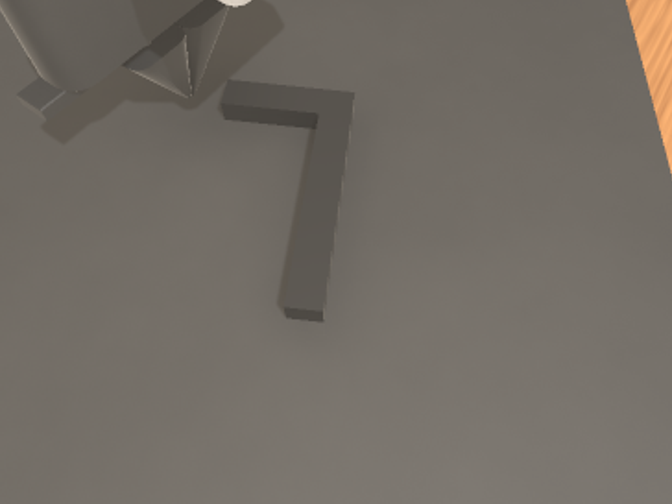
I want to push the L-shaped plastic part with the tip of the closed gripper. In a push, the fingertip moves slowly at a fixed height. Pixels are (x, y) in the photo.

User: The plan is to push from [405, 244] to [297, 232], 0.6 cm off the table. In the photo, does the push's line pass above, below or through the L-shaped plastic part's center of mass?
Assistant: Below it

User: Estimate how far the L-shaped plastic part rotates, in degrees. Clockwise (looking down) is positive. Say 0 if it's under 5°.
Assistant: 18
